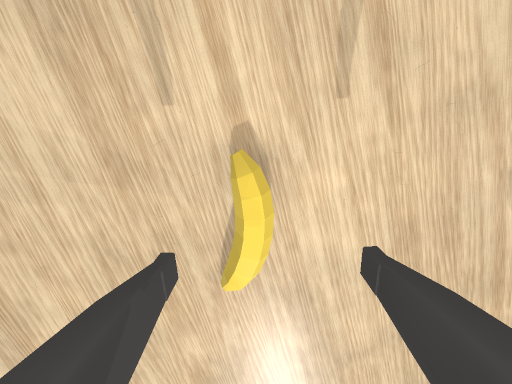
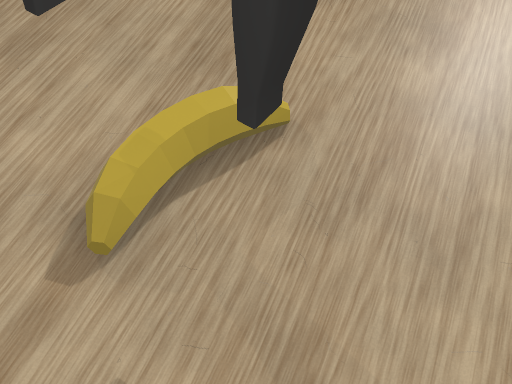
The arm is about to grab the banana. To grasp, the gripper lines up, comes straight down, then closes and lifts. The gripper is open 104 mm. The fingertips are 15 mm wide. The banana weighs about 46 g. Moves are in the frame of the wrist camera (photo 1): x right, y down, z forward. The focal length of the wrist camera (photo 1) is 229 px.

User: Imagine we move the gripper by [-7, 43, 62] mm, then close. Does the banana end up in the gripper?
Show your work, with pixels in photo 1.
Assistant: Open fingertips: [194, 293] and [318, 290]
Their height above the table: 10 mm
Way in: clear.
The fingers overlap it by 6 mm from their tips.
They meet a corner or a slope.
That's too steep for friction to hold.
Answer: No

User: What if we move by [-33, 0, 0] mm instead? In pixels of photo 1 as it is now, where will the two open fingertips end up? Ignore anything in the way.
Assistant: [118, 265] and [302, 260]

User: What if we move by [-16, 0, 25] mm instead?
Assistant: [166, 253] and [320, 249]

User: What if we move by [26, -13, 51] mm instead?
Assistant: [231, 228] and [364, 224]

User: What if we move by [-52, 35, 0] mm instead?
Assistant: [85, 327] and [268, 323]
